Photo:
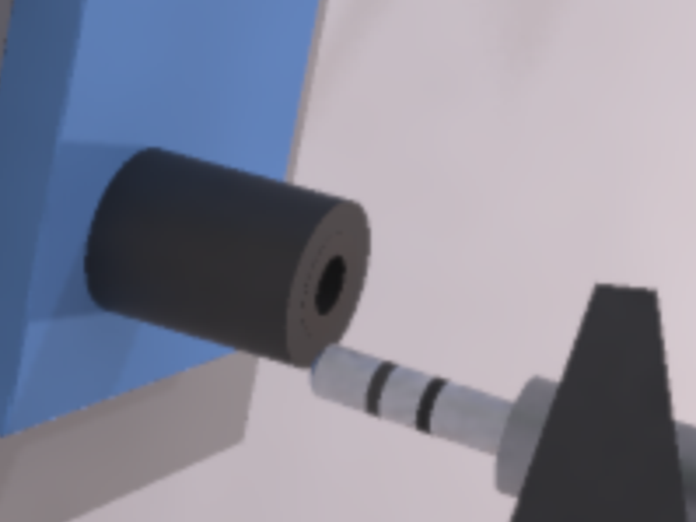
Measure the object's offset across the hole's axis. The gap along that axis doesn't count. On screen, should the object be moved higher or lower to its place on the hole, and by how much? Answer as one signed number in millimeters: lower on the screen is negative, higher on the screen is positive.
+5.3 mm
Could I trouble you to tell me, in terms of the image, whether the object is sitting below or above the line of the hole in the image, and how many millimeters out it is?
Below, 5.3 mm
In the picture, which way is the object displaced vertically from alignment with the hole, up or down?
Down
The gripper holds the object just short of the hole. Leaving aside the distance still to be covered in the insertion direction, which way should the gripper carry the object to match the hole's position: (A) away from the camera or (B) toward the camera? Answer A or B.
A
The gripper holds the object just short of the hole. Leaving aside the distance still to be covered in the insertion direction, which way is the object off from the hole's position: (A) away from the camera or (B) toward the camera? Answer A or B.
B
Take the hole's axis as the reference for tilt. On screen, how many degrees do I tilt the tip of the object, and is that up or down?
2°, down
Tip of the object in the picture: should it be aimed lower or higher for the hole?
lower
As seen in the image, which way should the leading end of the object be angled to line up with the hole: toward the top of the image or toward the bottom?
bottom
